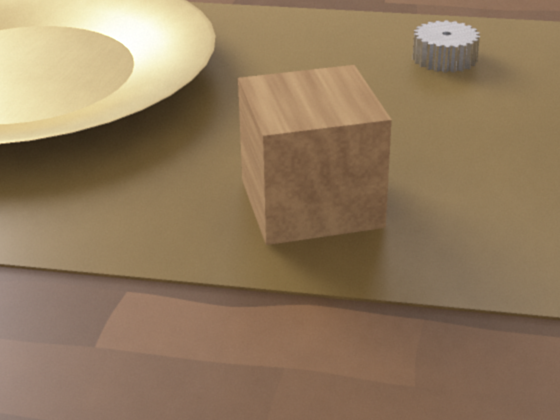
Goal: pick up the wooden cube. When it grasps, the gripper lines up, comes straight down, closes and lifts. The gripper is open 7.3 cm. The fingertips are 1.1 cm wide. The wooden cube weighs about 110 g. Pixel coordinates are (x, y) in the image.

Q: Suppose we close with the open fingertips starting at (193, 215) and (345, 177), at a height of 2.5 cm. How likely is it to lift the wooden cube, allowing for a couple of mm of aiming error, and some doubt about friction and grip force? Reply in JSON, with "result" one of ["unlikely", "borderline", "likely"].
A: {"result": "unlikely"}
